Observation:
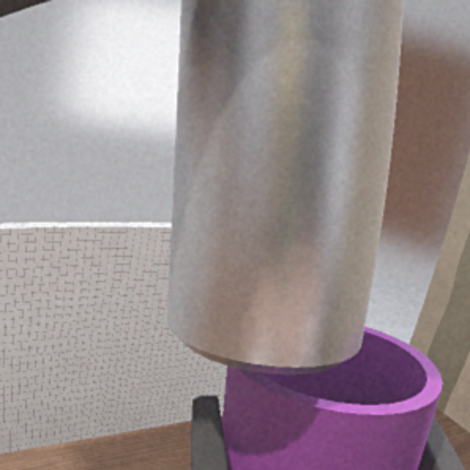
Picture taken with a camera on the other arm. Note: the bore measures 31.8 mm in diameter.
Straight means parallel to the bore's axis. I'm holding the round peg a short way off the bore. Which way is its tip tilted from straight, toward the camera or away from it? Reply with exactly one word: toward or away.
toward
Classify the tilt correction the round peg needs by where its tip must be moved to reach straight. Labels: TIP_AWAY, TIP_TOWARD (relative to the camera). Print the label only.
TIP_AWAY
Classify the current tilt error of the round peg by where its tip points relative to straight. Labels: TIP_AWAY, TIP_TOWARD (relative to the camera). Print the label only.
TIP_TOWARD
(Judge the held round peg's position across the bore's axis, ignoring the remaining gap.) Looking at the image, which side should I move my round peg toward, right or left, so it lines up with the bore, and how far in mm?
Right, 12.2 mm
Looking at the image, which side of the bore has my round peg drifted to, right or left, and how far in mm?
Left, 12.2 mm
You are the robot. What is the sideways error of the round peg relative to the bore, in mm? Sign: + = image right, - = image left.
-12.2 mm
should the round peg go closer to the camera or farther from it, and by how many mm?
farther from the camera, 8.3 mm
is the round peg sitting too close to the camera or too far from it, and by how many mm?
too close to the camera, 8.3 mm
